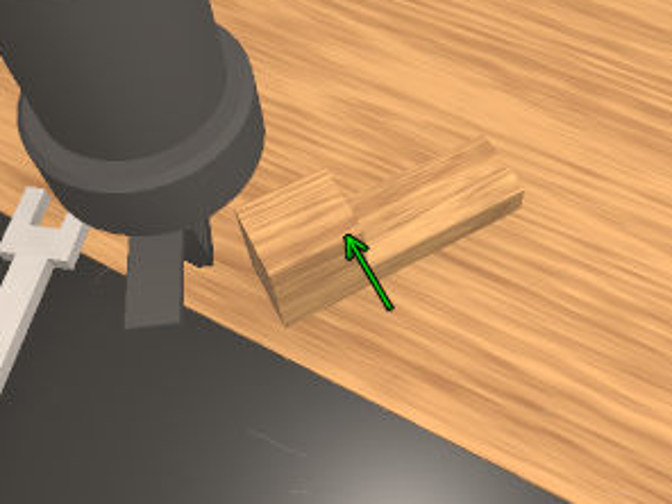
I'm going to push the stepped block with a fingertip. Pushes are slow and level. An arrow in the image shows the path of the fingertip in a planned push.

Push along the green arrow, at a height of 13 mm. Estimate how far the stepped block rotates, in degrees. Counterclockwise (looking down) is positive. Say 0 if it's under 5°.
-17
